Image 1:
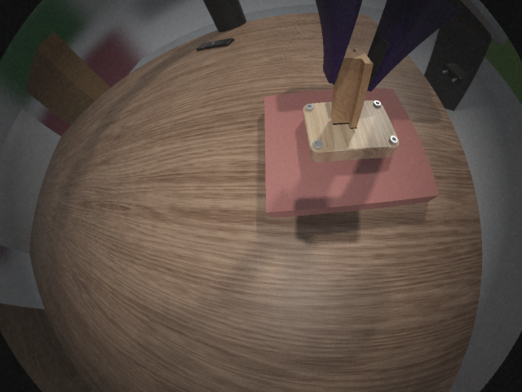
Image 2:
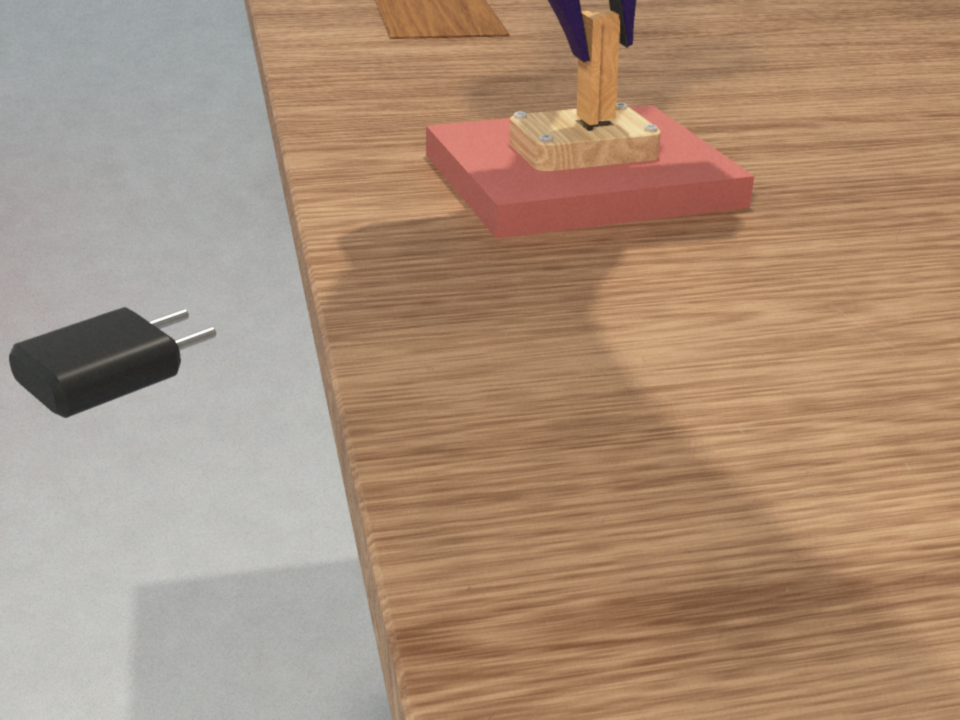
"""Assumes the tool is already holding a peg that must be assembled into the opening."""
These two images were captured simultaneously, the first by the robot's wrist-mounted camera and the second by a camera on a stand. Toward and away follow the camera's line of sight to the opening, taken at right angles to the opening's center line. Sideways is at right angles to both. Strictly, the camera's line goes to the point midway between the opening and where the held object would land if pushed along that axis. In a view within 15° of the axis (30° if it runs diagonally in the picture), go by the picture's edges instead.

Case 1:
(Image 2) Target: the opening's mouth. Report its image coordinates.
(596, 124)
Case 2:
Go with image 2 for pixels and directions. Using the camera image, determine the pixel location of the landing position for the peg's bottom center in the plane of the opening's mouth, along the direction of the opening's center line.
(597, 123)
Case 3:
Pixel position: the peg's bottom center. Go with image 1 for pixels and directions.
(342, 119)
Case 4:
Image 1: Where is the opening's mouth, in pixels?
(343, 120)
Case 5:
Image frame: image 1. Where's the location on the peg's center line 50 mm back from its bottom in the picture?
(352, 56)
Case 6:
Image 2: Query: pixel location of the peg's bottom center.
(597, 118)
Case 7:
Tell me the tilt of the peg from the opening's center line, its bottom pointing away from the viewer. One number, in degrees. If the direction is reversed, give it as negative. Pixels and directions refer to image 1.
0
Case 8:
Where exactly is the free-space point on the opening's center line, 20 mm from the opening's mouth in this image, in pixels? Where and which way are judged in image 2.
(599, 84)
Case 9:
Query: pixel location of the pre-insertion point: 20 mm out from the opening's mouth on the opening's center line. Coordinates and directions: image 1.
(346, 99)
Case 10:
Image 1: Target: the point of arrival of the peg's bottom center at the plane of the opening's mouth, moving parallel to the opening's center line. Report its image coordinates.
(342, 121)
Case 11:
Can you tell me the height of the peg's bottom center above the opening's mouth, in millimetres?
2.6 mm
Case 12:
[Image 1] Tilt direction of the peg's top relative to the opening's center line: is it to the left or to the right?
Right
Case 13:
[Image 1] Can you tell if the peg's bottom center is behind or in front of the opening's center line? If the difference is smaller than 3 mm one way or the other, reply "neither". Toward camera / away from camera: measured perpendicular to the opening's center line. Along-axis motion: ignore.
neither
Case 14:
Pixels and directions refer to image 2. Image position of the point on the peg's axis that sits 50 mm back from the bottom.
(601, 16)
